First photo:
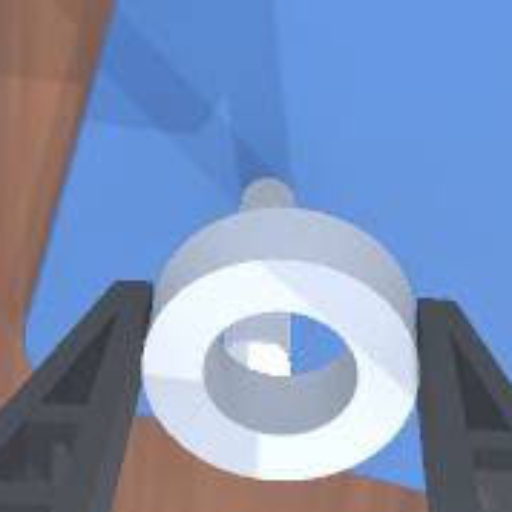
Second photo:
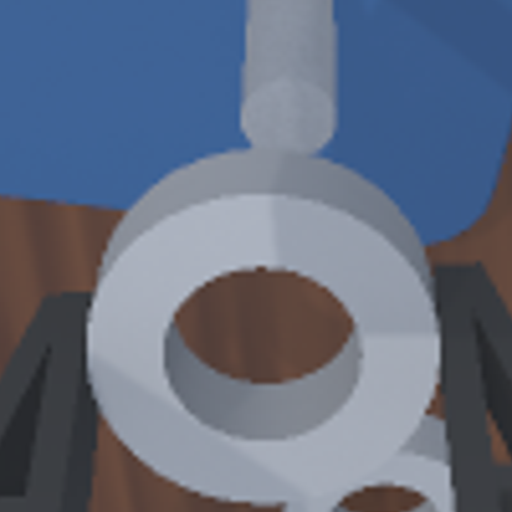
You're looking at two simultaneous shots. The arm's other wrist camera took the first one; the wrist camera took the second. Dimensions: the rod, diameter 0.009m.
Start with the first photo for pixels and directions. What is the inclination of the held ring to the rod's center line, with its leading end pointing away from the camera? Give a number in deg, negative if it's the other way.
-10
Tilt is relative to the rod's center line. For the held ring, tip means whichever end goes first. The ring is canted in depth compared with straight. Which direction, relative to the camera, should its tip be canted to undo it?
Away from the camera
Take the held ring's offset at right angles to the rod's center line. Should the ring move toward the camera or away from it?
away
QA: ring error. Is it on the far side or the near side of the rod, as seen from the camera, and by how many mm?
Near side, 13 mm
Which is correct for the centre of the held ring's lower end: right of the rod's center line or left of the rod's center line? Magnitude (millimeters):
Right, 3 mm
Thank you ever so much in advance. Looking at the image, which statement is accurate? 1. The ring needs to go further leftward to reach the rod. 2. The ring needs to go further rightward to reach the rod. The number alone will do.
1
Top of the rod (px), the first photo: (255, 368)
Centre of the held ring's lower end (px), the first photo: (284, 316)
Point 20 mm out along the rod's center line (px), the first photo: (248, 456)
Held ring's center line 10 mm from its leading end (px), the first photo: (280, 372)
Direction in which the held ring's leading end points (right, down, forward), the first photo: [0.03, -0.42, 0.91]
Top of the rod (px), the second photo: (288, 119)
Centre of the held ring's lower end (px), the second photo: (265, 302)
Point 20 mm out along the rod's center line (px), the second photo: (286, 243)
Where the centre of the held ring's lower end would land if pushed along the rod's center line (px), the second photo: (267, 235)
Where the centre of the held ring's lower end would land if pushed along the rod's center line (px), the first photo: (285, 276)
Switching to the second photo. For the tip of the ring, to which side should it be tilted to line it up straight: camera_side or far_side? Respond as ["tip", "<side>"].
["tip", "camera_side"]
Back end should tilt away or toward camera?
away
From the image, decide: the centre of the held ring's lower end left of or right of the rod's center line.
Left
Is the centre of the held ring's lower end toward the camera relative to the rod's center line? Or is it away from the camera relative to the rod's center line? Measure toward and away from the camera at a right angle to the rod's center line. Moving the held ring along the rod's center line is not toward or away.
Away
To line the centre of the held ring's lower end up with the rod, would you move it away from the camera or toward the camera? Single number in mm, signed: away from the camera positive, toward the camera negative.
-14
